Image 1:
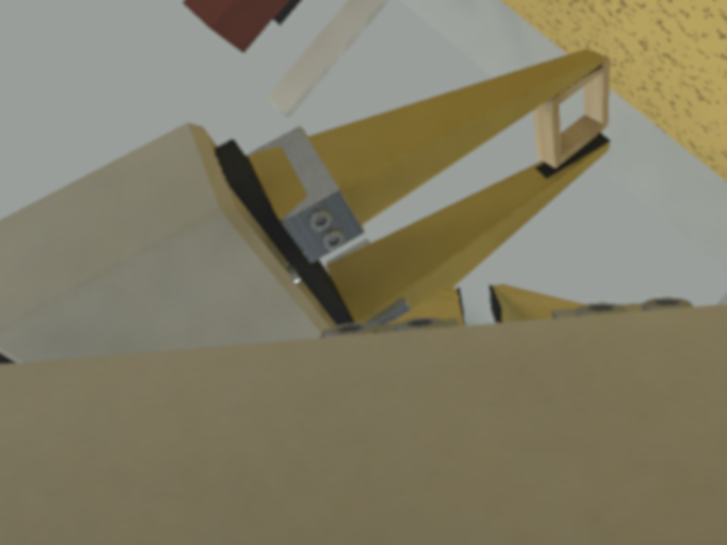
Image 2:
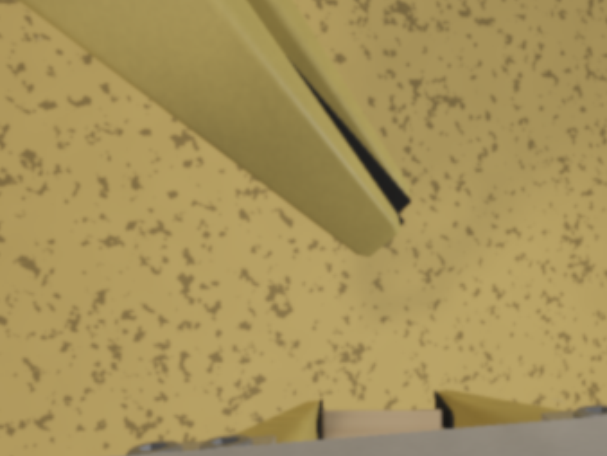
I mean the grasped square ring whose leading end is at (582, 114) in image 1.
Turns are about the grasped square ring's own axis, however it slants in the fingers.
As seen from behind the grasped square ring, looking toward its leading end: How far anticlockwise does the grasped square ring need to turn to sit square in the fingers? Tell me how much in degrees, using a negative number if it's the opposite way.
-5

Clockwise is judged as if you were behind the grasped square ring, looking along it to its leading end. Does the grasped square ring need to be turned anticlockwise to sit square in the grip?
No
